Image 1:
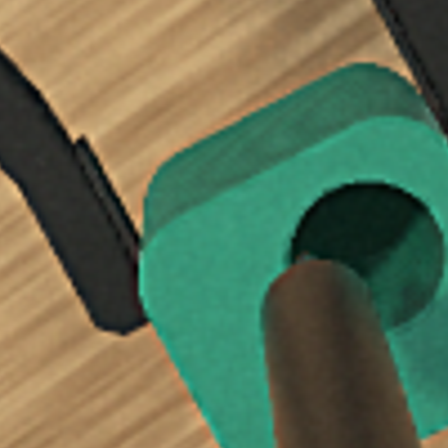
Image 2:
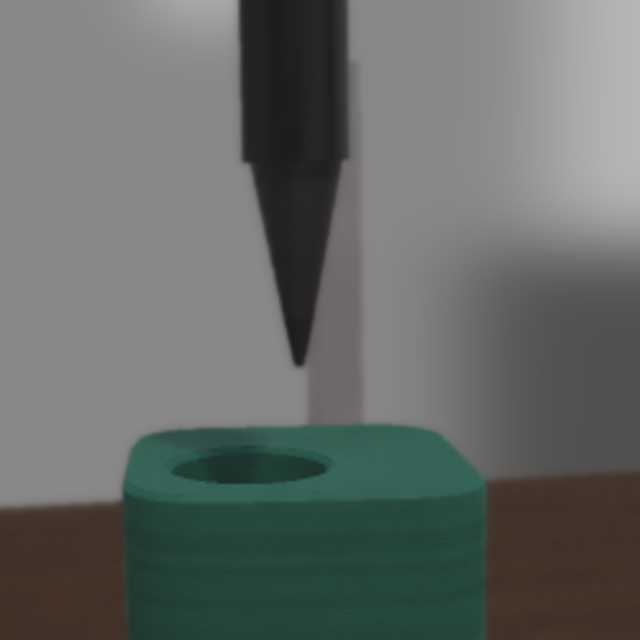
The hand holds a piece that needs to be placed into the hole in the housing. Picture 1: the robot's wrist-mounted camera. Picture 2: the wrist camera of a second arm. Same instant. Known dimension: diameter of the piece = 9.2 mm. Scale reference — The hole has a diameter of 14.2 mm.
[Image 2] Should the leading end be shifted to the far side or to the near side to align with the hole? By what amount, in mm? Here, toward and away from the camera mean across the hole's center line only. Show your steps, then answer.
Image 2: leading end at (299, 367), hole at (249, 463)
Image 1: leading end at (305, 258), hole at (368, 259)
Let g be the gap along the axis, d the offset away from image 2's camera, and s the offset to the right in image 2
s ≈ 4.6 mm
In image 2 it looks 8.2 mm out along the axis: 0.97 g + 0.22 d = 8.2
In image 1 it looks -1.7 mm out along the axis: 0.27 g + 0.96 d + 0.1 s = -1.7
Solving: g = 9.6 mm, d = -4.9 mm
So: far side, 4.9 mm
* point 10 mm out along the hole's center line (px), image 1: (378, 289)
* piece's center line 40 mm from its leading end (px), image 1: (340, 413)
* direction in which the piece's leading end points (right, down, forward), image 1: [-0.02, -0.15, 0.99]
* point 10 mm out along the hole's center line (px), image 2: (247, 355)
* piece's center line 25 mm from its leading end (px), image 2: (294, 70)
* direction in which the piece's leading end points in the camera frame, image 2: [0.03, 0.99, 0.12]
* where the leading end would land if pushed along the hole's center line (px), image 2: (300, 476)
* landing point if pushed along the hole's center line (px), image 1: (299, 230)

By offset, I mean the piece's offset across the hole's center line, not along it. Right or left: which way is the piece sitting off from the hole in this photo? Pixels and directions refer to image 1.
left
